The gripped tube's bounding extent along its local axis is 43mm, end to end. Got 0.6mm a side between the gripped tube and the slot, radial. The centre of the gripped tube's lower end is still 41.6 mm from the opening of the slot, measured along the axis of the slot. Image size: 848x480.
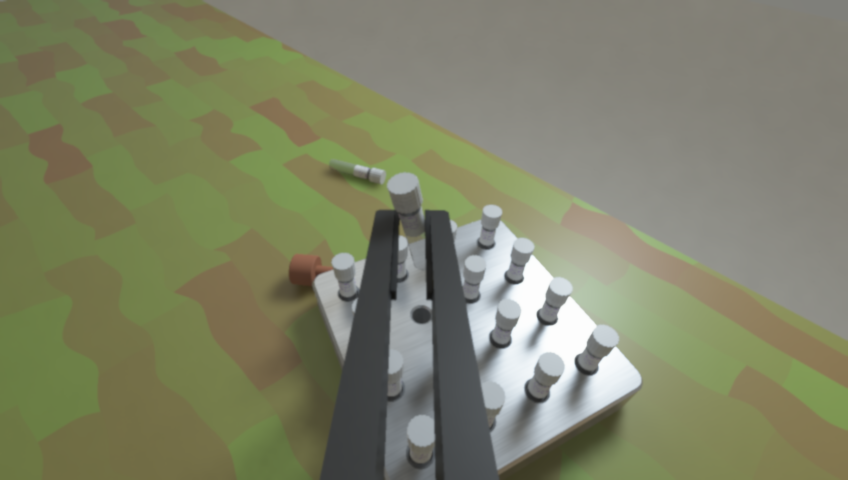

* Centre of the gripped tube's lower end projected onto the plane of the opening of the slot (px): [421, 320]
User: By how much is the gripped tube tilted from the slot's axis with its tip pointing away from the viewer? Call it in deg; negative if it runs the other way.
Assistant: 4.4
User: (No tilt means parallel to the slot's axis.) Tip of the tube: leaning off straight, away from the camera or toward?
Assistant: Away
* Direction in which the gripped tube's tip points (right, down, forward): [0.16, 0.63, 0.76]
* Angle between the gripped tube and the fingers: 86.5°
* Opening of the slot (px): [421, 314]
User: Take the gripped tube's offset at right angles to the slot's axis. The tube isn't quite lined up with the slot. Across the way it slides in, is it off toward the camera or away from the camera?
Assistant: toward
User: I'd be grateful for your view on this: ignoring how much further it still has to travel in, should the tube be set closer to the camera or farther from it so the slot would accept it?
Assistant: farther
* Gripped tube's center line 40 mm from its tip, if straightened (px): [427, 182]
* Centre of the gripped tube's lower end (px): [423, 262]
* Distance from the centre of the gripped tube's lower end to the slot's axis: 3 mm
